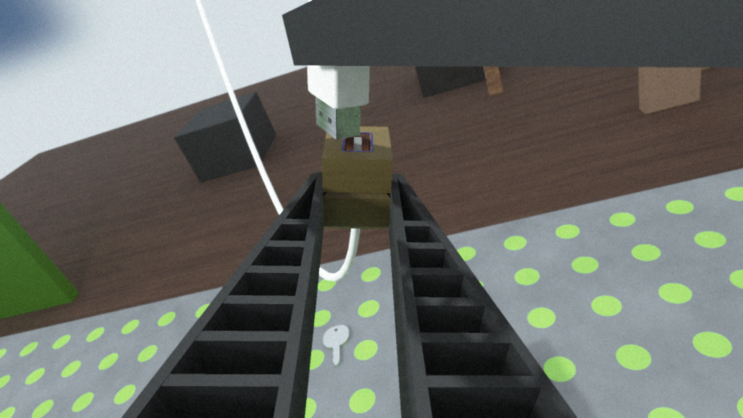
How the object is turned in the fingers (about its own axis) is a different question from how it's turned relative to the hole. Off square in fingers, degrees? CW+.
+24.7°
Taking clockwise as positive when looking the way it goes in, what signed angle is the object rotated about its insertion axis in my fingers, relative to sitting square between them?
24.7°
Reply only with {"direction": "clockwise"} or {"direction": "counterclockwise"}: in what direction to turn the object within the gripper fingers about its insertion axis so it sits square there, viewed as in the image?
{"direction": "counterclockwise"}
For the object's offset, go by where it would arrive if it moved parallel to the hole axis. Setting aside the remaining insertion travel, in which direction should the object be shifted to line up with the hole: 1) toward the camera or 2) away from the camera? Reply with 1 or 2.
2
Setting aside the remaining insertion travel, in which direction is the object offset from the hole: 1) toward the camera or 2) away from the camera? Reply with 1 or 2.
1
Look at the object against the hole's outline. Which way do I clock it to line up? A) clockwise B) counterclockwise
A
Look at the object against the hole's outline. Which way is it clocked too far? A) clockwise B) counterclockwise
B
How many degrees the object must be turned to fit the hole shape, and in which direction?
28.1° clockwise
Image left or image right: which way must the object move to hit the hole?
Image right
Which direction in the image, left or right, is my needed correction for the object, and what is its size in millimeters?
Right, 6 mm
